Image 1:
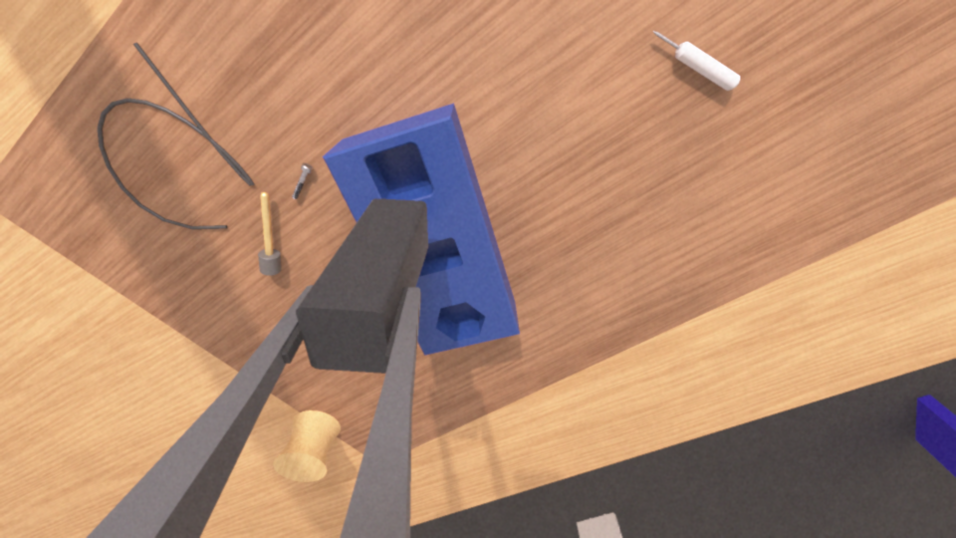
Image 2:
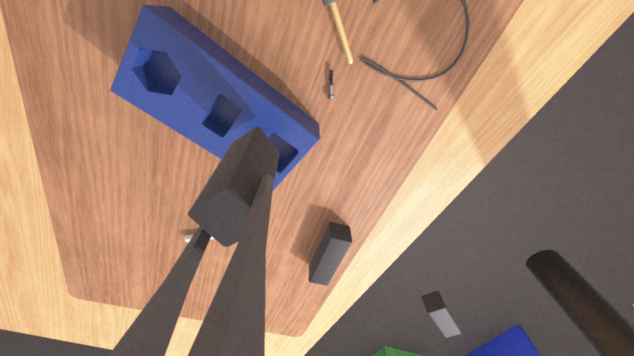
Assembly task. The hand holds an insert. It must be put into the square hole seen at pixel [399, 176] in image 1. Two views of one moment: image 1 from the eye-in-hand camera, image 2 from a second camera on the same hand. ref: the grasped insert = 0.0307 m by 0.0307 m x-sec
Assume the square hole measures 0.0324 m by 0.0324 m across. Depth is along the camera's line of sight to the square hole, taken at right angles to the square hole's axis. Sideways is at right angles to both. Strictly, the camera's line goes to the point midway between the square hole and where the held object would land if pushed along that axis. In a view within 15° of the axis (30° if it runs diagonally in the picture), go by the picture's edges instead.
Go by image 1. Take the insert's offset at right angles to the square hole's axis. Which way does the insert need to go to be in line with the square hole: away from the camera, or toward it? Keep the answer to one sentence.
It needs to go toward the camera.
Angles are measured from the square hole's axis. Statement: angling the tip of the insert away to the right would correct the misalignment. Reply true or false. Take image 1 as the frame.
false
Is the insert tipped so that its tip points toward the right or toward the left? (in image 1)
Its tip points toward the right.
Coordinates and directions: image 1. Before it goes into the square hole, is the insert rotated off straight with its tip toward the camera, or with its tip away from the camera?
It's rotated with its tip toward the camera.
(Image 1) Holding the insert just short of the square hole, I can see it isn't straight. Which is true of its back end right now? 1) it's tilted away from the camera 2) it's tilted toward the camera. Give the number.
1
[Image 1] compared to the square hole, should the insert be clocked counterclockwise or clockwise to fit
counterclockwise
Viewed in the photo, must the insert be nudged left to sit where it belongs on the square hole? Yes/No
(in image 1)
Yes
